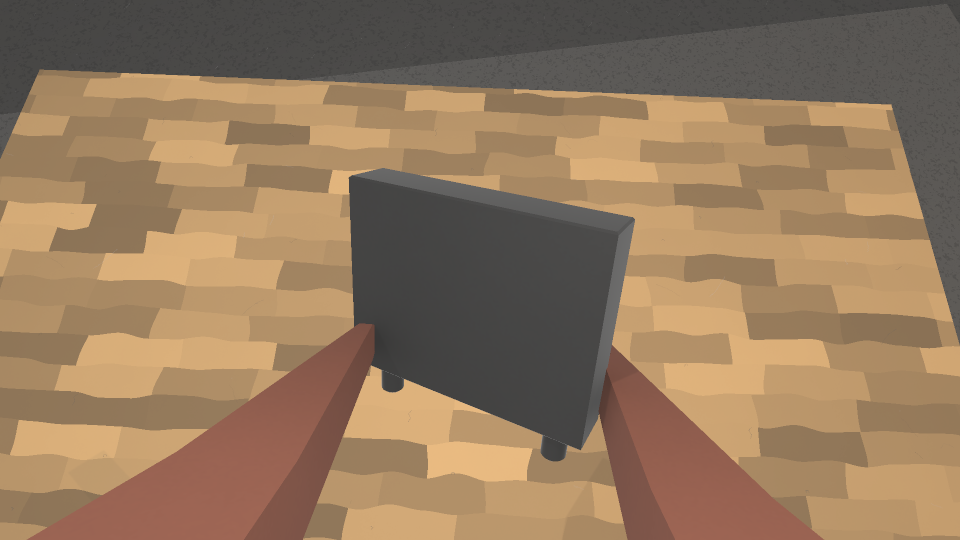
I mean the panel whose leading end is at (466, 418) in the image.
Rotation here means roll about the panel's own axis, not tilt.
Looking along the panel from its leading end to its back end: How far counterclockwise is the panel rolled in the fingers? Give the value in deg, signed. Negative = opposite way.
27
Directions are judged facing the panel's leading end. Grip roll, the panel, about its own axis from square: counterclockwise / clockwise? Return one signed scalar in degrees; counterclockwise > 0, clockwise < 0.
27
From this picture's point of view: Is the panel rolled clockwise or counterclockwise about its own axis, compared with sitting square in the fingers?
Clockwise
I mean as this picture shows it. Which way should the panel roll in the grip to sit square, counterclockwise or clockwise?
Counterclockwise
